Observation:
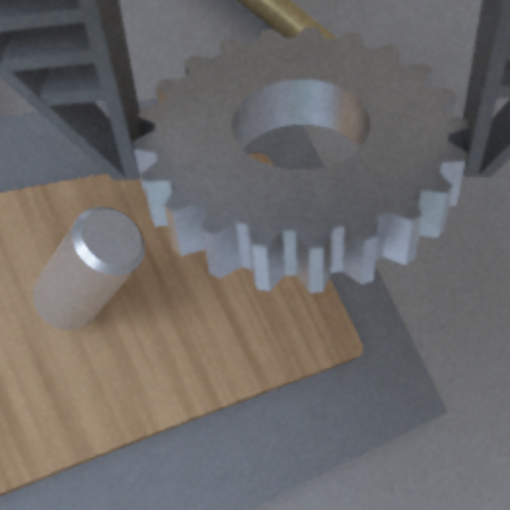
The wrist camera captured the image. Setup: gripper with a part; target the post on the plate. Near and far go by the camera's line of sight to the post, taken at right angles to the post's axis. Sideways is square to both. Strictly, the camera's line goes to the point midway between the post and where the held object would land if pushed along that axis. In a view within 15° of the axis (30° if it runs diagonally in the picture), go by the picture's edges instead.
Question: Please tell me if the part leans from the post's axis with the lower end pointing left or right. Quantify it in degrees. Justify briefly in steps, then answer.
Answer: Lower end at (301, 167)
10 mm back along its center line: (300, 103)
If it were straight, that would be at (352, 120)
The difference has a component of 48.6 px left
At about 9.04 px/mm, that's 48.6 / 9.04 = 5.4 mm
Its tail end leans asin(5.4 / 10) = 33° that way, so its lower end points right
Answer: Right, 33 degrees

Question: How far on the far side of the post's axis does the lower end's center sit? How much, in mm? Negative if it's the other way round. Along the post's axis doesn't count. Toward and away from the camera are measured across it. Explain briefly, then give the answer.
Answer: Lower end at (301, 167), post at (111, 236)
Gap along the axis ≈ 50.3 mm
Pushed straight on, it lands at (130, 336)
Its miss has a component of 64.0 px towards the camera
Scale that way ≈ 4.84 px/mm
Offset = 64.0 / 4.84 = 13.2 mm
Answer: -13.2
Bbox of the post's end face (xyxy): [81, 209, 141, 265]
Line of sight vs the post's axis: 38 degrees
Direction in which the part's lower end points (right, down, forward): [-0.01, 0.42, 0.91]
